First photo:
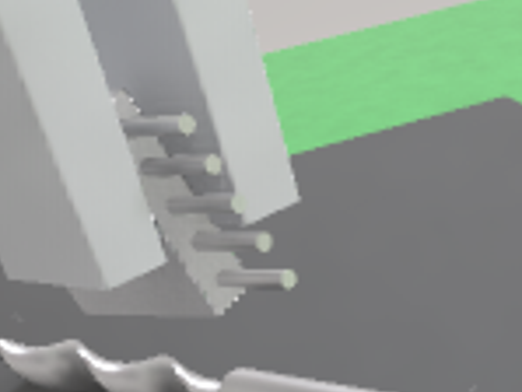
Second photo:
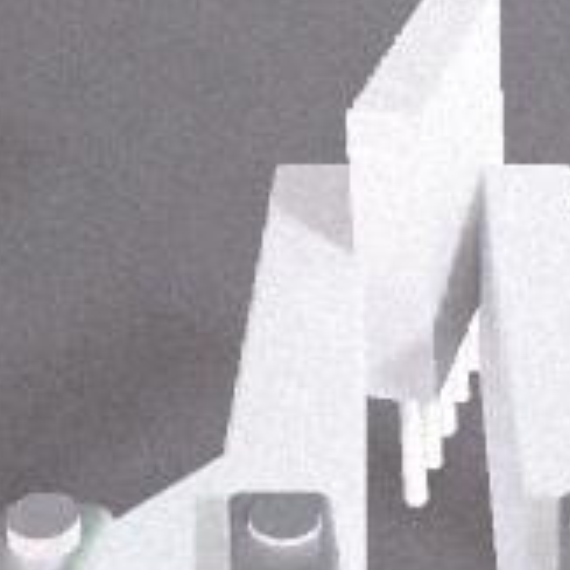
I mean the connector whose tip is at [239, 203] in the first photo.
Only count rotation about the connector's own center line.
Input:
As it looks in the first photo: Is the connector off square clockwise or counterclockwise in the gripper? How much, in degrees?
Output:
Counterclockwise, 16°

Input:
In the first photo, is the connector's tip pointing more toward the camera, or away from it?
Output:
Toward

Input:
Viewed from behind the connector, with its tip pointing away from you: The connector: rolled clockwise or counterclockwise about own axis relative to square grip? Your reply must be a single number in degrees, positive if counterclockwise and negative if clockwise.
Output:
-16

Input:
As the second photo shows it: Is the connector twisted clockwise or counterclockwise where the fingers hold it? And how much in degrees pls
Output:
Clockwise, 16°

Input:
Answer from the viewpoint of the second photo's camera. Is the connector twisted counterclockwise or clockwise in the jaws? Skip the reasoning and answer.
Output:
Clockwise
